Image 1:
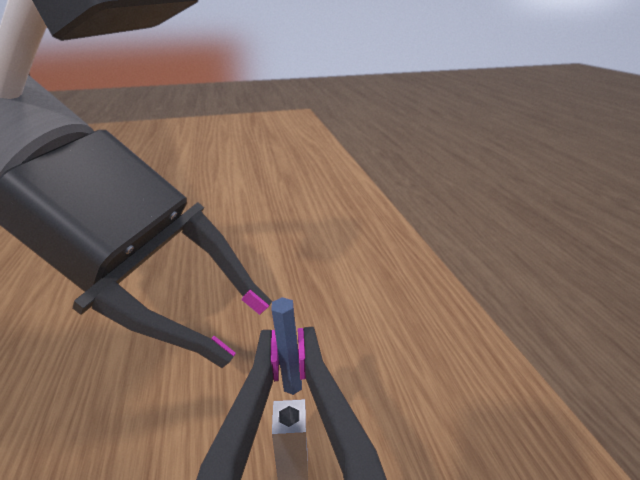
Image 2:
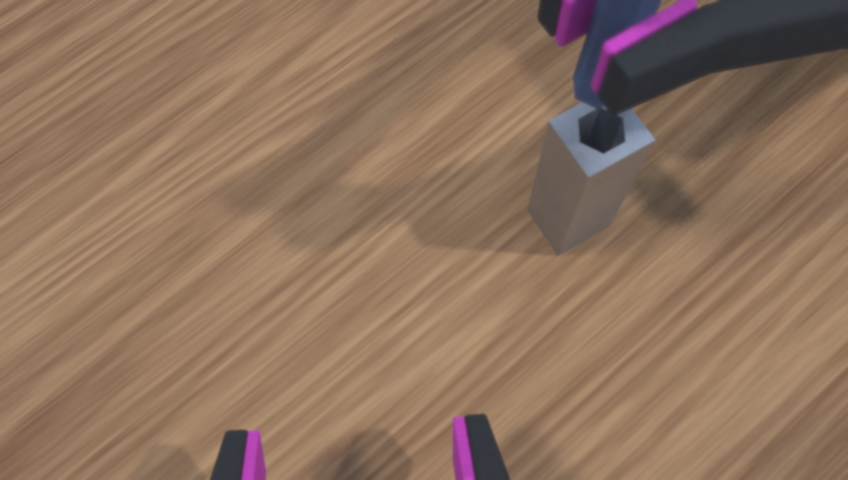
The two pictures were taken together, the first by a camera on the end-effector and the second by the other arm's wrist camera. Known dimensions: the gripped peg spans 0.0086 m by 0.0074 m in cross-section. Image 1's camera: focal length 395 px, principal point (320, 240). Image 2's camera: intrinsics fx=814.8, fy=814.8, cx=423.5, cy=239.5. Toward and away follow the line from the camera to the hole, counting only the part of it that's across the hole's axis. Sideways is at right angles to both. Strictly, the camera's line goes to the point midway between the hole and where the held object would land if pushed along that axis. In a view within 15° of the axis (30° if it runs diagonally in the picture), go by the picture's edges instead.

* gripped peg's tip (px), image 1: (292, 386)
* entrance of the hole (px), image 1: (289, 416)
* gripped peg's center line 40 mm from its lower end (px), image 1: (283, 313)
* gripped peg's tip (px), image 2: (595, 87)
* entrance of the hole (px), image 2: (601, 130)
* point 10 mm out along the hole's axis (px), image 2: (611, 104)
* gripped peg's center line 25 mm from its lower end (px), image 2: (627, 3)
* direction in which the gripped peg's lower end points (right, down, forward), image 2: [0.01, 0.30, 0.95]
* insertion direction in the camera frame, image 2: [0.03, 0.33, 0.94]
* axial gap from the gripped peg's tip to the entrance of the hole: 15.2 mm
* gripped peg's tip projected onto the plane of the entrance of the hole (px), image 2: (581, 128)
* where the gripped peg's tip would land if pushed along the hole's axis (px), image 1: (294, 409)
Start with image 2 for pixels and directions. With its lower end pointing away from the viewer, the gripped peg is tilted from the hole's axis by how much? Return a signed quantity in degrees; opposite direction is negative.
+1
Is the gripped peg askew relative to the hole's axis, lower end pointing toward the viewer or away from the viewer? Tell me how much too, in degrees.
away, 1°
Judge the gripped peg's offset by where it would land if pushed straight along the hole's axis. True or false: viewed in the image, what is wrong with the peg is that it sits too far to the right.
False
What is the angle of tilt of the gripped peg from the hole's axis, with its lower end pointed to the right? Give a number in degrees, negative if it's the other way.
-2
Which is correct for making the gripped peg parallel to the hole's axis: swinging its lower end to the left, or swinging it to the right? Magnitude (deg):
right, 2°
